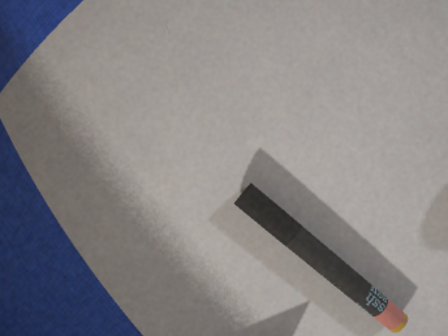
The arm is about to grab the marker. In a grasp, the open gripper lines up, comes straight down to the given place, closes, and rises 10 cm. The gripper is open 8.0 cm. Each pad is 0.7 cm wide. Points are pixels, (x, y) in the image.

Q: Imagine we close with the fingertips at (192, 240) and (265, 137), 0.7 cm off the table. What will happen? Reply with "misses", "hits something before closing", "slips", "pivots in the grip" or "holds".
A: misses
